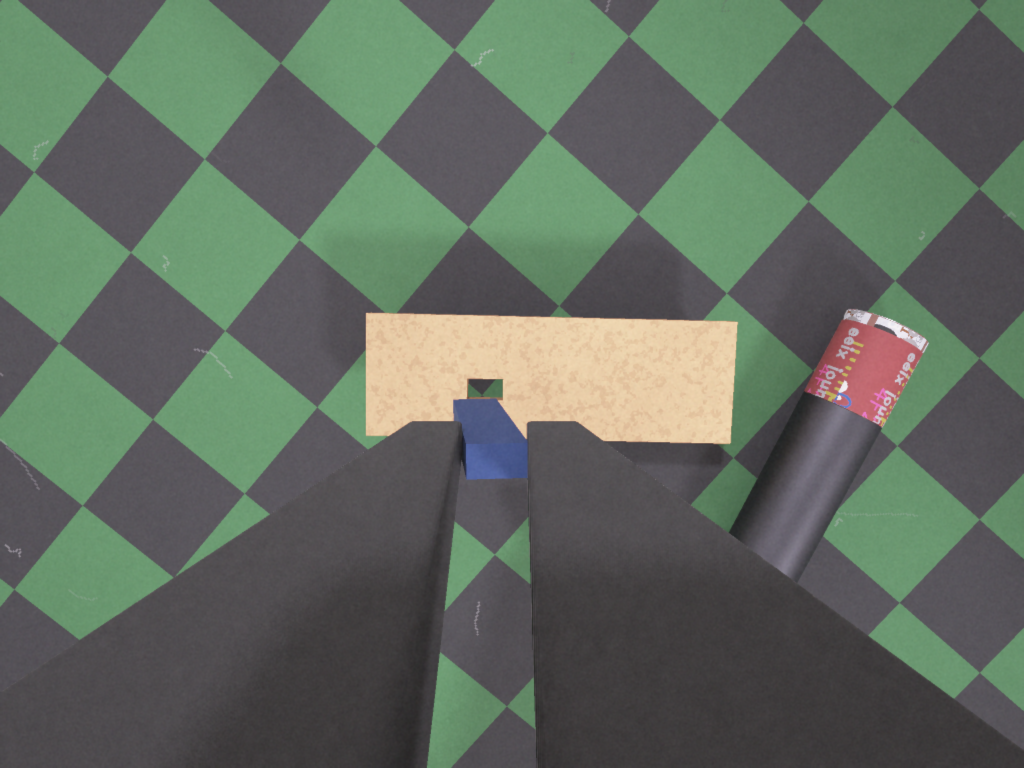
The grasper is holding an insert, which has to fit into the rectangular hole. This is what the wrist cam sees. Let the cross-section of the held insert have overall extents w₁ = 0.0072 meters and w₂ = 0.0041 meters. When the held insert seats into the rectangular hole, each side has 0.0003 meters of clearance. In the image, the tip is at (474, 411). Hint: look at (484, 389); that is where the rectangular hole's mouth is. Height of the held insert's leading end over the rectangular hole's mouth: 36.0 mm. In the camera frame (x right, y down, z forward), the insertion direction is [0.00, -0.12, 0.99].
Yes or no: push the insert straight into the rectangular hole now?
No. Tilt the insert's tail end 7° left, pivoting on its tip. Shift the insert 0.8 mm toward the bottom of the picture. Then slide it straight in.
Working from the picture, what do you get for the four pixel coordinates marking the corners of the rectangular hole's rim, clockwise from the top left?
(467, 378), (503, 379), (502, 400), (466, 399)
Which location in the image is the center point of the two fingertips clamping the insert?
(494, 436)
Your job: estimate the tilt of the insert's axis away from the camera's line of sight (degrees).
9°
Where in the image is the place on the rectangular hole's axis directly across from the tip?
(477, 416)
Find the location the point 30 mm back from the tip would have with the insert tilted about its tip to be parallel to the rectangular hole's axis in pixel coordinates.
(463, 447)
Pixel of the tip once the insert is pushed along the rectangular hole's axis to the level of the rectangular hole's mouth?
(482, 385)
